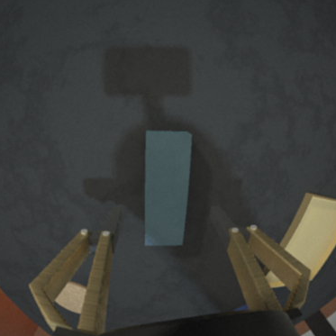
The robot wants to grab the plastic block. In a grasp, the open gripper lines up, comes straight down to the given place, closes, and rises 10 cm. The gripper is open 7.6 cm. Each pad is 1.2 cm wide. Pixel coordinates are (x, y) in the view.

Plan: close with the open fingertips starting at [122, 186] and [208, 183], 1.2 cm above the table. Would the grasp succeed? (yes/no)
yes
